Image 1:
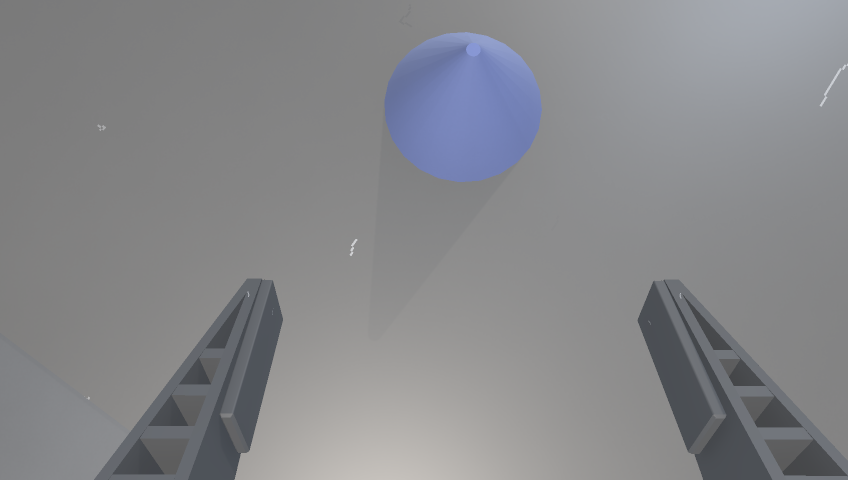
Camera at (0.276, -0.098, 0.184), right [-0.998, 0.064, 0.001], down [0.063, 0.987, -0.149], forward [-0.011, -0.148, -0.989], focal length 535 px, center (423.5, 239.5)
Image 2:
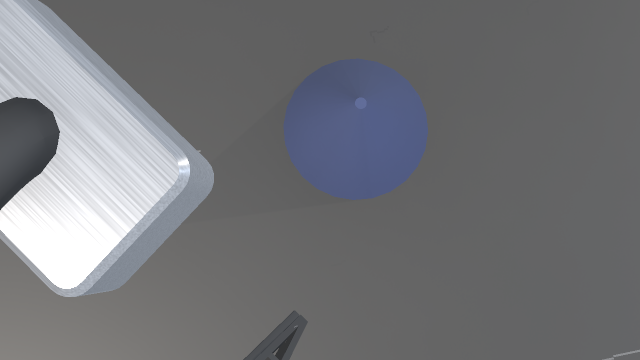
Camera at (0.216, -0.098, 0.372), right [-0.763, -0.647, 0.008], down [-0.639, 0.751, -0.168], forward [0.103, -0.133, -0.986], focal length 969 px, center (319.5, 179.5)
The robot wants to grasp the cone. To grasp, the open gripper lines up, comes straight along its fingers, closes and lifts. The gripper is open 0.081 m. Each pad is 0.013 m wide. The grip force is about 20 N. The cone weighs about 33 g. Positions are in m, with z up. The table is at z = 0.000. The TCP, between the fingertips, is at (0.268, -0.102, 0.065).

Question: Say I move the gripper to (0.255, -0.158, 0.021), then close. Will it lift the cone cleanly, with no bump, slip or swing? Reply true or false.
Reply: false

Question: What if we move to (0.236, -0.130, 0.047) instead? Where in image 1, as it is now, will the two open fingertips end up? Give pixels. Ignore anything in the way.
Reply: (415, 186) and (723, 187)

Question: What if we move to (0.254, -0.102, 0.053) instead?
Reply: (346, 297) and (678, 298)
